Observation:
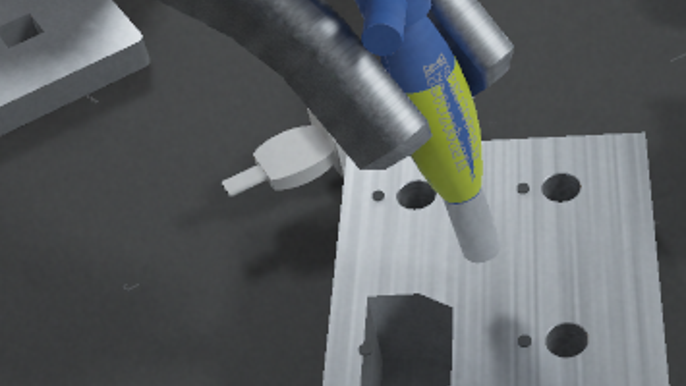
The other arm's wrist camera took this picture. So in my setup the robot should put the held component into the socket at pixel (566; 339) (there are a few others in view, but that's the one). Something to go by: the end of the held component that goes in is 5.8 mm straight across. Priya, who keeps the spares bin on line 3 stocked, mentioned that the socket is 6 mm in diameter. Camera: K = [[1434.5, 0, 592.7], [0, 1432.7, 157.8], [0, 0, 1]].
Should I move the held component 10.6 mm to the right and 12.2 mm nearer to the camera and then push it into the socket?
No. Tilt the held component's rear end 9° to the right and 7° nearer to the camera, pivoting on its tip. Then make that move, and push it straight in.
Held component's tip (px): [482, 249]
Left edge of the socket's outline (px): [545, 342]
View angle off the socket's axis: 36°
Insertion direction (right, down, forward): [0.03, 0.69, 0.73]
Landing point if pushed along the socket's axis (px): [486, 281]
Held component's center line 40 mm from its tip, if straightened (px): [454, 43]
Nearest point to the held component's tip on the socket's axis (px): [564, 308]
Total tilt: 11°
